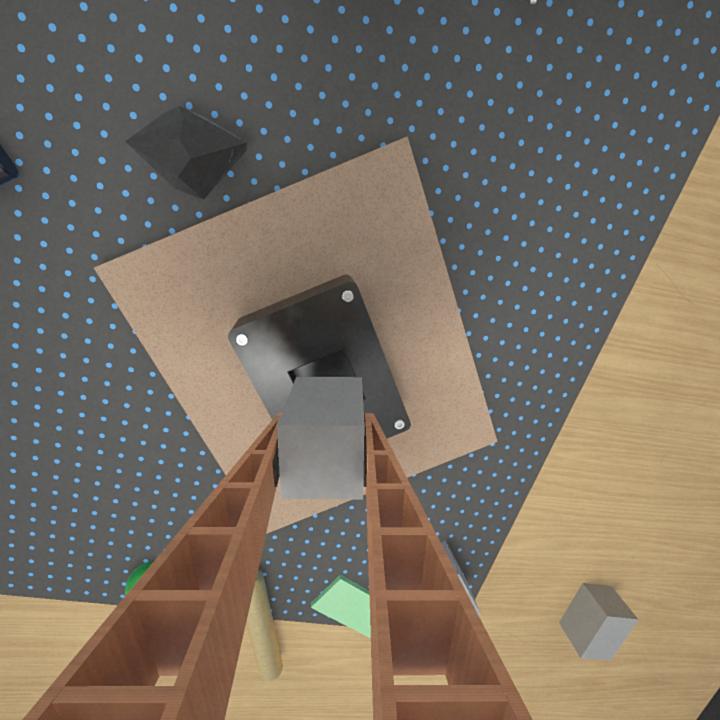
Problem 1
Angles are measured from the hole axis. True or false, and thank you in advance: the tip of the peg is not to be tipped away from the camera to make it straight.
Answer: True
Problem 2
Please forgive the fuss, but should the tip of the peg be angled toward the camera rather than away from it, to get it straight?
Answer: Yes
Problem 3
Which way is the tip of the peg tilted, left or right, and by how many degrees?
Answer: Right, 6 degrees
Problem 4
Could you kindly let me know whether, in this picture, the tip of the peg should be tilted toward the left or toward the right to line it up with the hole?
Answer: The tip should be tilted toward the left.
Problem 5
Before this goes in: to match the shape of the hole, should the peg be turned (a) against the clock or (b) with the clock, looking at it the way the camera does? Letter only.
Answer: a
